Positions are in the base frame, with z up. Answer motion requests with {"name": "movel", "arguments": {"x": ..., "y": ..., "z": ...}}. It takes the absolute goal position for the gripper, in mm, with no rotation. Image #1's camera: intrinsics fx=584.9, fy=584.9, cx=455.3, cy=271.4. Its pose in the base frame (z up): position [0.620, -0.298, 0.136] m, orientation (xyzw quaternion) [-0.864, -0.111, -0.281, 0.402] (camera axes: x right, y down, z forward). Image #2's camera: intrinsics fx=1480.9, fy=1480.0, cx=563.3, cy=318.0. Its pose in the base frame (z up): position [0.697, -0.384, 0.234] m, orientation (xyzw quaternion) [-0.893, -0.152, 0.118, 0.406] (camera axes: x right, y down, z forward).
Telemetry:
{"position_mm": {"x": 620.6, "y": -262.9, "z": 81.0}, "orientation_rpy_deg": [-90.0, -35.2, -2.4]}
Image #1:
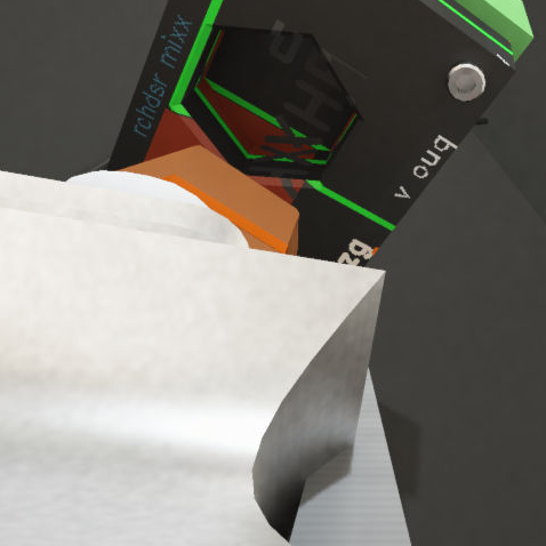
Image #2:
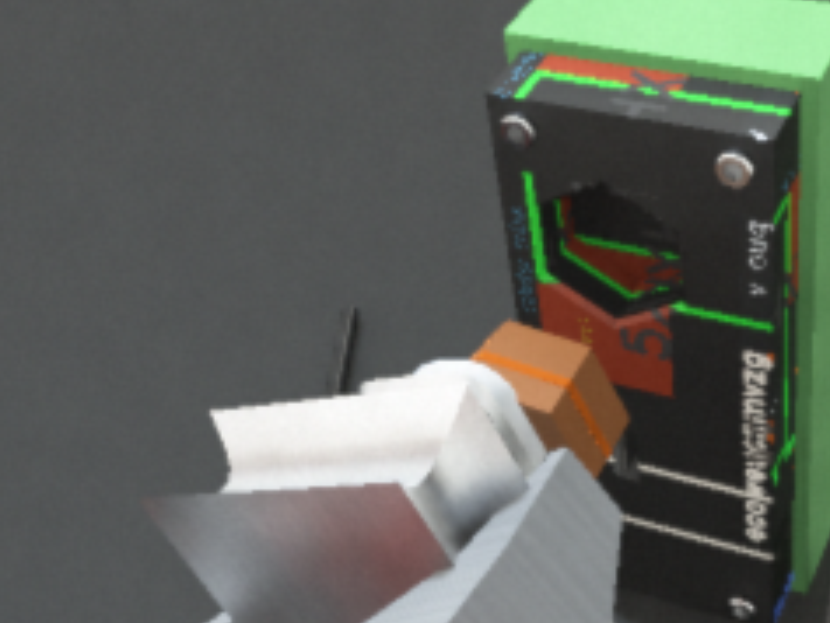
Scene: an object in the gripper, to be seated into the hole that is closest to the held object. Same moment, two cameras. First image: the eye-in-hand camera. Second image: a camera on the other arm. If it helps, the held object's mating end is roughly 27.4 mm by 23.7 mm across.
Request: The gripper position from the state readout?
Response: {"x": 620.6, "y": -262.9, "z": 81.0}

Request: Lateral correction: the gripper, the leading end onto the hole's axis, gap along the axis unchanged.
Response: {"name": "movel", "arguments": {"x": 620.1, "y": -262.9, "z": 86.6}}
